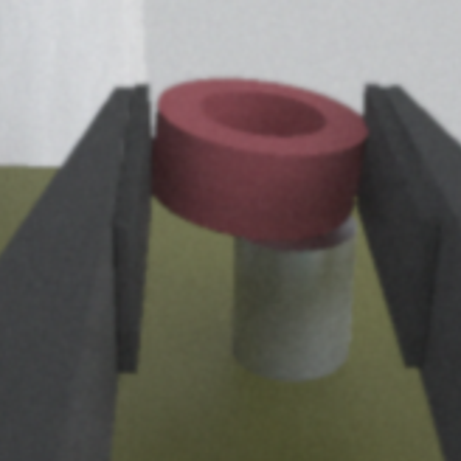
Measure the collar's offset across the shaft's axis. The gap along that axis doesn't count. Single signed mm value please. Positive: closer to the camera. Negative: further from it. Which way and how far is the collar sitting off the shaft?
-1.7
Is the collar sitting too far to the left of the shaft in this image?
Yes
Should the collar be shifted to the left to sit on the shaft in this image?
No
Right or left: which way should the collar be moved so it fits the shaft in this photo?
right
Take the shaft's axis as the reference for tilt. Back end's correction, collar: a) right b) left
b
